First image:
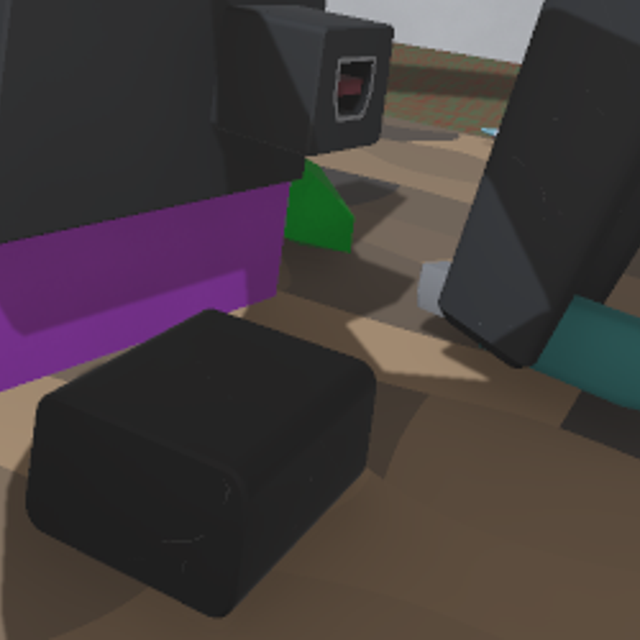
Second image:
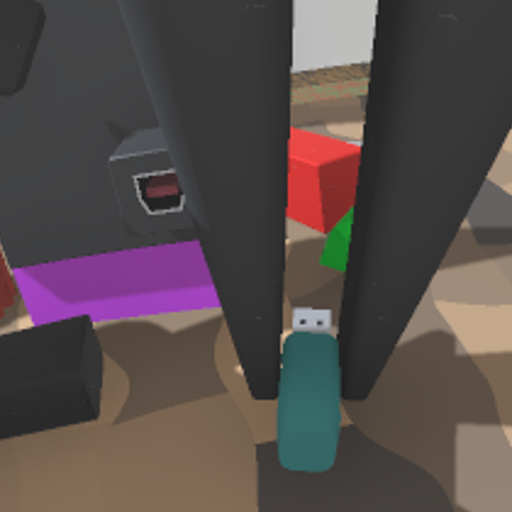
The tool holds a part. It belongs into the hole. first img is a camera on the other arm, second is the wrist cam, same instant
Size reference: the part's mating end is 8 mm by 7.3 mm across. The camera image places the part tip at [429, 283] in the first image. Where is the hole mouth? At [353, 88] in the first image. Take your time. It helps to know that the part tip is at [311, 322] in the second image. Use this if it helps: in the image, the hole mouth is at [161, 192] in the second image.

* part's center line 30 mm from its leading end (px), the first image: [603, 350]
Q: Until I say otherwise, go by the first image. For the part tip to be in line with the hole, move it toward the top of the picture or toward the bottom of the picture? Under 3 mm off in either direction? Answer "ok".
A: up
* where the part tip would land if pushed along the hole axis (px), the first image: [417, 278]
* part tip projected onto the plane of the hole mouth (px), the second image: [311, 316]
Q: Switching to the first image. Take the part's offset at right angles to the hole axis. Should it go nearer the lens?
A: Yes
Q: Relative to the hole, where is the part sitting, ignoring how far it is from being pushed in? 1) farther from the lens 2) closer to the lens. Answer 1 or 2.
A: 1
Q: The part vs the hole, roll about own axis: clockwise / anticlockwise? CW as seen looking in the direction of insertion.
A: clockwise
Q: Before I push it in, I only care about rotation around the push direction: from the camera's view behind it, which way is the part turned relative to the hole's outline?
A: Clockwise
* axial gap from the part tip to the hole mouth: 2 mm
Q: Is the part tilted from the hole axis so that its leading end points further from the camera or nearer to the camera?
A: further
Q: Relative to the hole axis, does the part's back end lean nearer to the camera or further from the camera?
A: nearer
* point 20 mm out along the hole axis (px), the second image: [142, 233]
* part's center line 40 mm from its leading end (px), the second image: [307, 447]
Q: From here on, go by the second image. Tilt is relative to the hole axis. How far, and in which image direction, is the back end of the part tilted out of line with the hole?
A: 2° to the left
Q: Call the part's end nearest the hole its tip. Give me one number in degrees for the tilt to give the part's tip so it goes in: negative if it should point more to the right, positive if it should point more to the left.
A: +2°
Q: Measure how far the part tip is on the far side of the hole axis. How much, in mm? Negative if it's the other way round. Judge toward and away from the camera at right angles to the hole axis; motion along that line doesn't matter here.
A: 25
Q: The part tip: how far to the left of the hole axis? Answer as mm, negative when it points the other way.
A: -36
